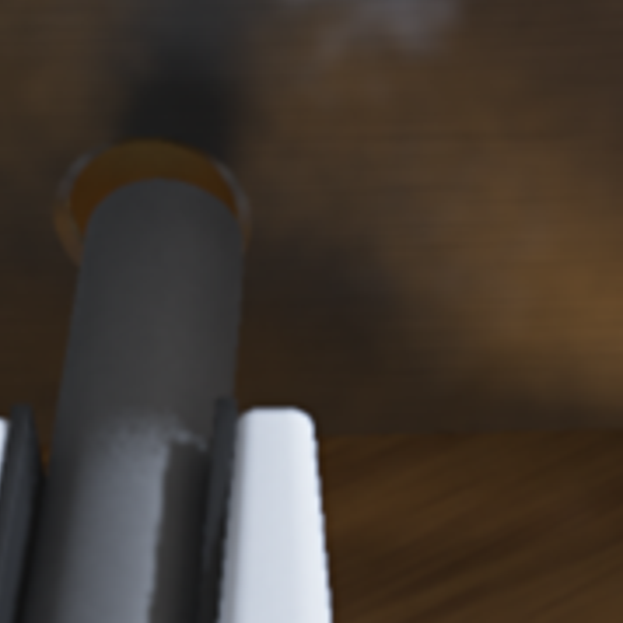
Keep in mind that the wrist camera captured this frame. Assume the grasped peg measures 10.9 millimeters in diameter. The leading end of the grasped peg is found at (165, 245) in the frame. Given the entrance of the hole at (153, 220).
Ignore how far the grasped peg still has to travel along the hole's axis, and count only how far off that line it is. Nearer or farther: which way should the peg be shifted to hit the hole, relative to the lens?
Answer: Farther
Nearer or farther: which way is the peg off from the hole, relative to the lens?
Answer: Nearer
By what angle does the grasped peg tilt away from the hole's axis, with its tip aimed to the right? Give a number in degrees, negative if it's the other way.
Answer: -0.1
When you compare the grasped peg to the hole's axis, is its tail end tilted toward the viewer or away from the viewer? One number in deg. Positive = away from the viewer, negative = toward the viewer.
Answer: 0.0
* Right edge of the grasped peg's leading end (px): (243, 257)
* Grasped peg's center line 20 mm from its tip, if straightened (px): (141, 434)
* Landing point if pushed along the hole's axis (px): (172, 182)
